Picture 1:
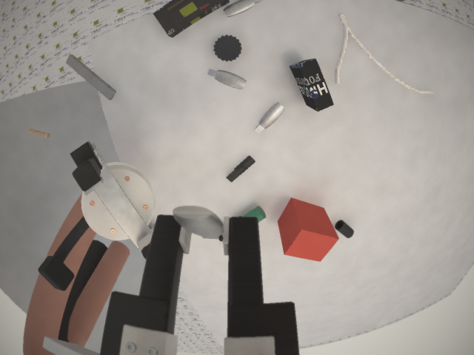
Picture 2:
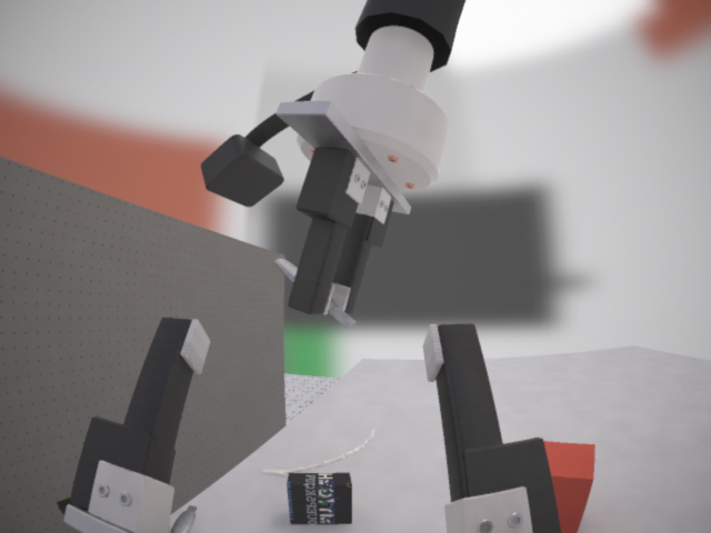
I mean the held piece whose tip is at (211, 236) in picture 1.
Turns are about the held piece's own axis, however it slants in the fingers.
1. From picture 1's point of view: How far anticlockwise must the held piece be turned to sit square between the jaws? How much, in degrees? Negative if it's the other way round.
2
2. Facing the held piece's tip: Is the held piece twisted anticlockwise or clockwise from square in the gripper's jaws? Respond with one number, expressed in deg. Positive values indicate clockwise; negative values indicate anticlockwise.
-2
